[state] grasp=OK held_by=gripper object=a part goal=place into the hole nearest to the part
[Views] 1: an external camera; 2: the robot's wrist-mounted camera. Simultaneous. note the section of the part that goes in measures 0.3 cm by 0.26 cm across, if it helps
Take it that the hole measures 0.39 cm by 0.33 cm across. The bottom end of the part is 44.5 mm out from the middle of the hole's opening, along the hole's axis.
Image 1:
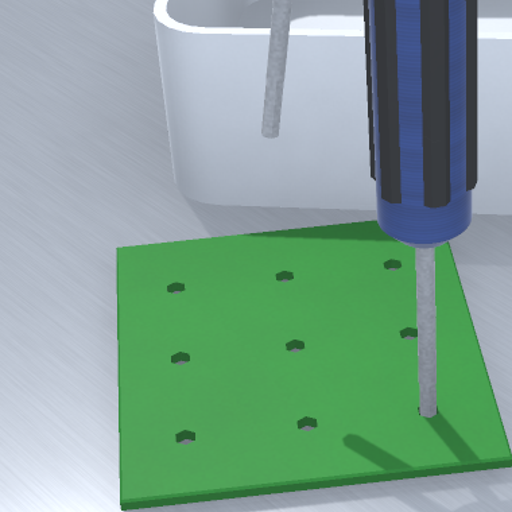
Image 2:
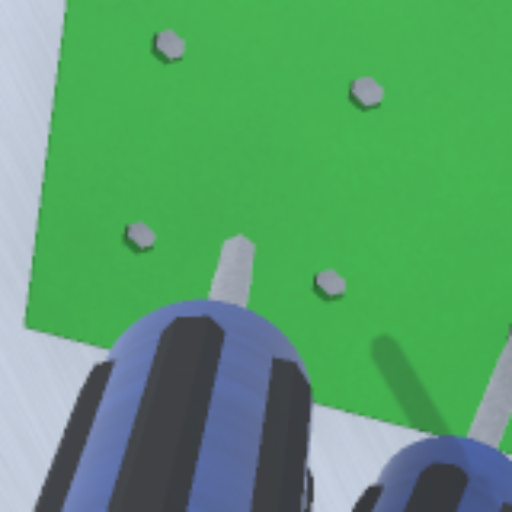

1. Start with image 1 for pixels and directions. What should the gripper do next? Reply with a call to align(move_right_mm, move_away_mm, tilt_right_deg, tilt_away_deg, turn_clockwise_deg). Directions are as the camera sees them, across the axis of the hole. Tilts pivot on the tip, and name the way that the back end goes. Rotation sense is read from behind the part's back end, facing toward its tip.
align(1.4, 0.1, -10, -10, 4)
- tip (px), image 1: (269, 135)
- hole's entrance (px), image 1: (295, 345)
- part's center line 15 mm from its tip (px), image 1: (278, 48)
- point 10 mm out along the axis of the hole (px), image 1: (291, 301)
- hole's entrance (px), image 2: (365, 94)
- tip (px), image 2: (238, 251)
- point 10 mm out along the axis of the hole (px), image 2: (343, 125)
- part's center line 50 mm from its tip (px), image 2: (197, 433)
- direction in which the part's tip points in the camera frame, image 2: [0.08, -0.29, 0.95]
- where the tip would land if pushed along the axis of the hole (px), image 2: (351, 90)
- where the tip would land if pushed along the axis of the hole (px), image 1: (287, 346)
